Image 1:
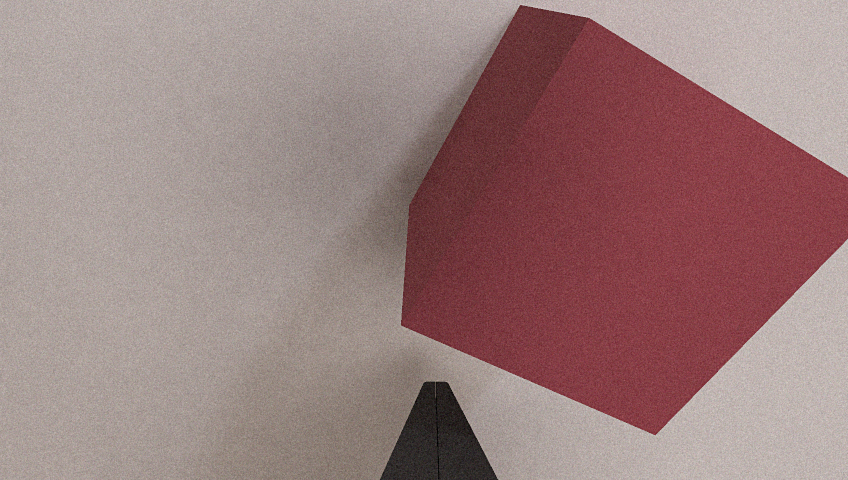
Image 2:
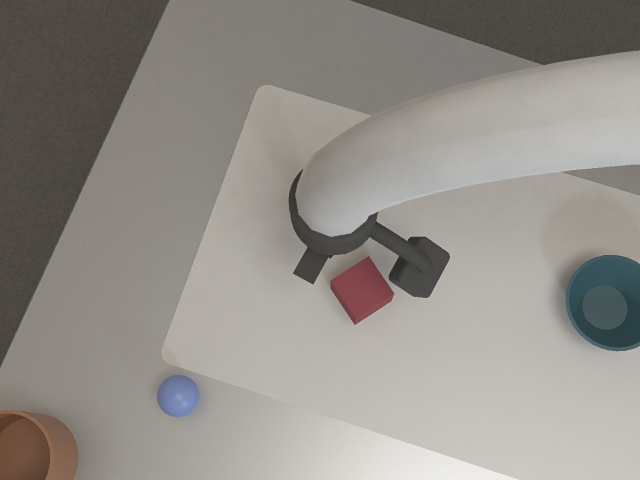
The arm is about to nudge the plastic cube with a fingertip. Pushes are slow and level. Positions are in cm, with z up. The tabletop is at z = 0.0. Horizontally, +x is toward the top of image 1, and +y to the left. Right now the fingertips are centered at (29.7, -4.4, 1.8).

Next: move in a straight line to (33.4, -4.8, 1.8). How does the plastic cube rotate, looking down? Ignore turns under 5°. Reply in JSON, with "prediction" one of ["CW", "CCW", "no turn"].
{"prediction": "CW"}
